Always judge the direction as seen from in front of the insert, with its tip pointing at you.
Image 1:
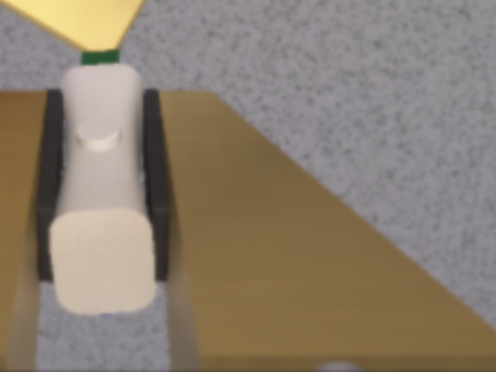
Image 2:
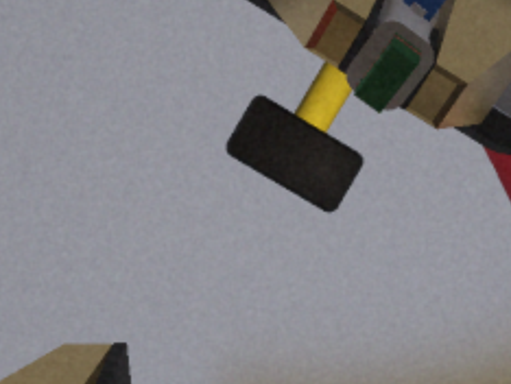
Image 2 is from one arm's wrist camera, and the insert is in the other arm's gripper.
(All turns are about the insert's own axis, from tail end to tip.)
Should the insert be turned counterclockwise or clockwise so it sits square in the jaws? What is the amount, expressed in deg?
counterclockwise, 4.8°
